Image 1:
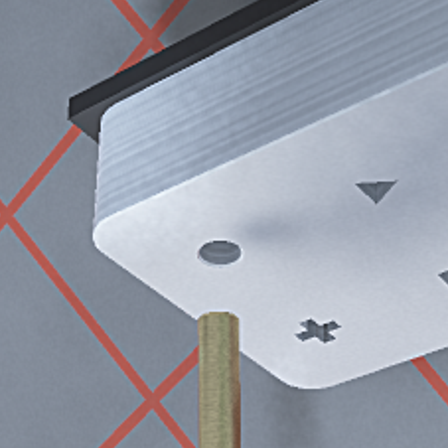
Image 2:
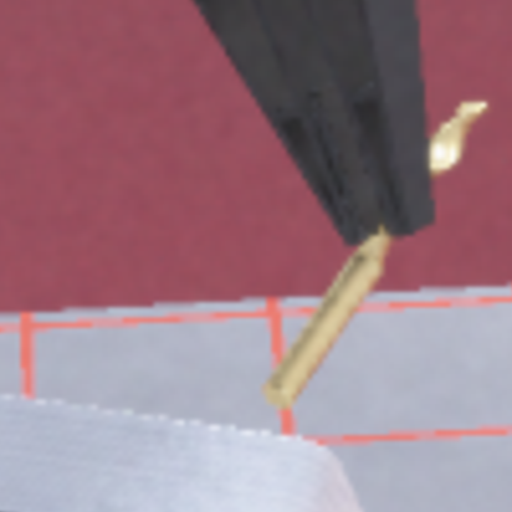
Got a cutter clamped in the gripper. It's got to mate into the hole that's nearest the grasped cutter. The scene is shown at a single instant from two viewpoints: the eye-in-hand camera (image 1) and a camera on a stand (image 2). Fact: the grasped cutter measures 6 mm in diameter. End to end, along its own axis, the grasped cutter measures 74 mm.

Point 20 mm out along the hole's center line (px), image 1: (219, 369)
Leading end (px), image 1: (218, 315)
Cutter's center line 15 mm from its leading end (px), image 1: (219, 418)
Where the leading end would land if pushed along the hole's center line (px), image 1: (219, 246)
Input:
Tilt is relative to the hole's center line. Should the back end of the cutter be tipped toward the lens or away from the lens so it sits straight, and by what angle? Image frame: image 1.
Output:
Toward the lens, 21°
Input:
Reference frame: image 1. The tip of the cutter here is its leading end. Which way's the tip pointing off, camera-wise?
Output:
Toward the camera.
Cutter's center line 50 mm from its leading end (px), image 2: (412, 197)
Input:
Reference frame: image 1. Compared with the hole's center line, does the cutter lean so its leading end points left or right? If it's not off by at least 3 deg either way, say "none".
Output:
none
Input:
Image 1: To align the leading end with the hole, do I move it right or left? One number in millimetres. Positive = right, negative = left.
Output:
0.2
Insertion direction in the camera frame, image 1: [-0.02, -0.87, 0.50]
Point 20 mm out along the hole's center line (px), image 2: (295, 360)
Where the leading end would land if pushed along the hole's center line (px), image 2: (258, 464)
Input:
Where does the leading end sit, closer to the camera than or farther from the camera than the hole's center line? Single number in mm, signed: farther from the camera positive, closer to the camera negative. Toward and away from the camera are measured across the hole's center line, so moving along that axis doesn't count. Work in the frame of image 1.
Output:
-2.1
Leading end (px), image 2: (276, 398)
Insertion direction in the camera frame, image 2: [-0.26, 0.94, -0.23]
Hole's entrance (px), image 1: (220, 254)
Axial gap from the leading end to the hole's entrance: 12.1 mm
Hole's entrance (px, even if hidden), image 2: (267, 469)
